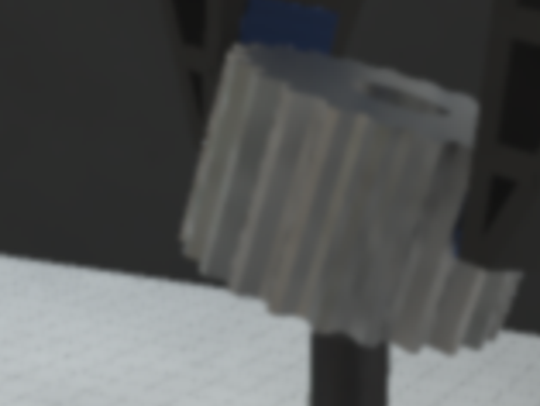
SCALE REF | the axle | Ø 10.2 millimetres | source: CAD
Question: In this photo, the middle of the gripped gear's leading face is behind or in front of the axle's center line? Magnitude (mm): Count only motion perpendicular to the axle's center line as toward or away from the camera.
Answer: 2 mm in front
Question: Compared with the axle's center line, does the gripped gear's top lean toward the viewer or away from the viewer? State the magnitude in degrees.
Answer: 5° toward
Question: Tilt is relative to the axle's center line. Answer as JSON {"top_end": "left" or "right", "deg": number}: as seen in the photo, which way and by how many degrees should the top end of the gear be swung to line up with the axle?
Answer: {"top_end": "left", "deg": 15}
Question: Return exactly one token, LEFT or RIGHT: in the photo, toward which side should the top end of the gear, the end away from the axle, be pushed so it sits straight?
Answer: LEFT
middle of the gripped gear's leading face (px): (340, 279)
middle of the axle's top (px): (351, 332)
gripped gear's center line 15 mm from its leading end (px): (377, 163)
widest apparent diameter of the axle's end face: 81 px
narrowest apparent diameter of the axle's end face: 22 px
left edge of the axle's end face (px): (310, 330)
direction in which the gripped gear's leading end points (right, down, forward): [-0.27, 0.88, 0.38]
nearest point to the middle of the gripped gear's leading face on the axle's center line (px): (353, 276)
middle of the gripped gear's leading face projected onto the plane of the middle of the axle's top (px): (338, 335)
